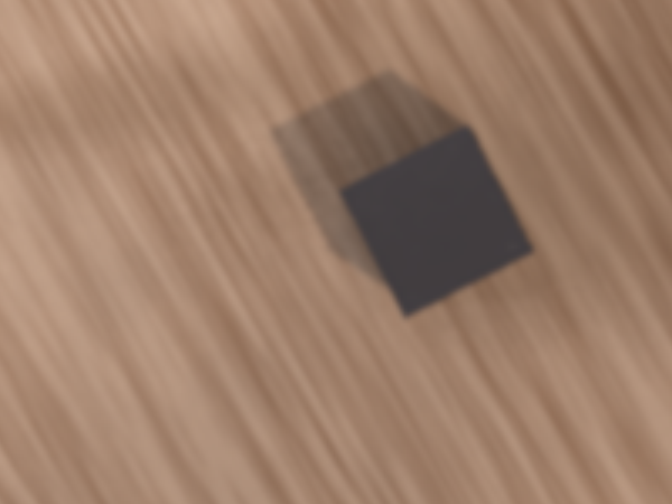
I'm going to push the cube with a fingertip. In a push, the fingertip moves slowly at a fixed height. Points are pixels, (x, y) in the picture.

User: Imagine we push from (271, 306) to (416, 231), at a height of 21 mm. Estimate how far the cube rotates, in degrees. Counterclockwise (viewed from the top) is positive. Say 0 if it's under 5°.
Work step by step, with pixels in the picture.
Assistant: In the picture, it goes mostly right.
The center of mass is at (440, 219).
The push's line passes through the center of mass.
Pushing right, through the center of mass, slides it with almost no turn.
Answer: 0
